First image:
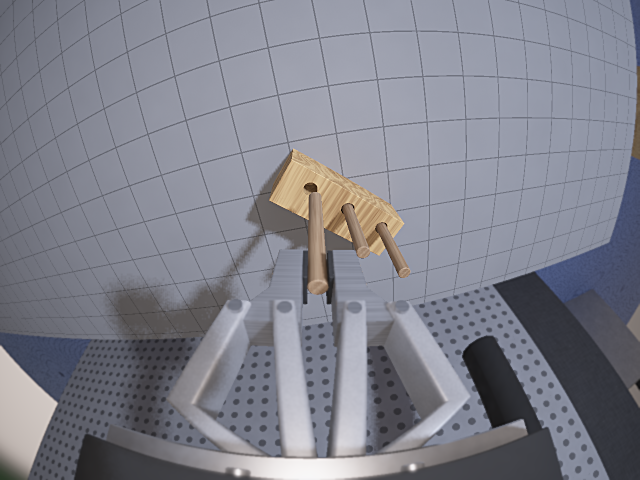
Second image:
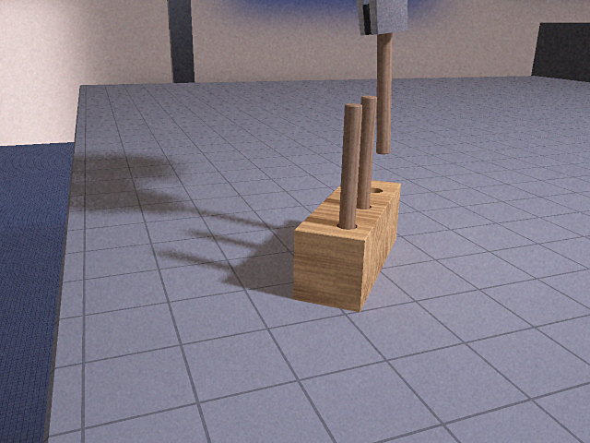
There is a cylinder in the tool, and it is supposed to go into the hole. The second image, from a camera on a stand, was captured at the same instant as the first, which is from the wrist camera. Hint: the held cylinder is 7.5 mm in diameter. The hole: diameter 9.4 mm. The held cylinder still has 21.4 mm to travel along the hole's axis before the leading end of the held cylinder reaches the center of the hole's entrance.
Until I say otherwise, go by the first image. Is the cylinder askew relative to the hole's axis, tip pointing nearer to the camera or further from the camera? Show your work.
Tip at (315, 197)
50 mm back along its center line: (316, 247)
If it were straight, that would be at (320, 241)
The difference has a component of 5.1 px further from the camera
At about 2.0 px/mm, that's 5.1 / 2.0 = 2.6 mm
Its tail end leans asin(2.6 / 50) = 3° that way, so its tip points nearer to the camera
Answer: Nearer

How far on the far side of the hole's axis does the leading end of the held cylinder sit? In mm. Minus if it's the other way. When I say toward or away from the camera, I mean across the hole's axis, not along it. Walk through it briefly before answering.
The first image: tip at (315, 197), hole at (310, 189)
The second image: tip at (383, 153), hole at (374, 190)
Let g be the gap along the axis, d the offset away from the first image's camera, and s the offset to the right in the first image
s ≈ 2.2 mm
In the first image it looks 5.0 mm out along the axis: 0.35 g + 0.94 d - 0.02 s = 5.0
In the second image it looks 20.2 mm out along the axis: 0.96 g - 0.12 d - 0.26 s = 20.2
Solving: g = 21.3 mm, d = -2.6 mm
Answer: -2.6

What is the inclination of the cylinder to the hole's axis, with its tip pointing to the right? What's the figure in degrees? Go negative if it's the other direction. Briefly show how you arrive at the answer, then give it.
Tip at (315, 197)
50 mm back along its center line: (316, 247)
If it were straight, that would be at (320, 241)
The difference has a component of 4.4 px to the left
At about 2.35 px/mm, that's 4.4 / 2.35 = 1.9 mm
Its tail end leans asin(1.9 / 50) = 2° that way, so its tip points to the right
Answer: 2
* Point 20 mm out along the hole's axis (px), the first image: (311, 200)
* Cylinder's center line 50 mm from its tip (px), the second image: (384, 55)
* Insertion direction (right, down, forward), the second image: [-0.02, 0.94, 0.35]
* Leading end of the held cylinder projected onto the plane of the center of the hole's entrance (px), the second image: (380, 191)
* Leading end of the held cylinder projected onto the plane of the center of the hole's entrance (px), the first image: (313, 185)

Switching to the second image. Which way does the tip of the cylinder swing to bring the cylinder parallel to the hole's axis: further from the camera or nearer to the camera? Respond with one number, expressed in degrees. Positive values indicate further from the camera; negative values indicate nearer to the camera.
1
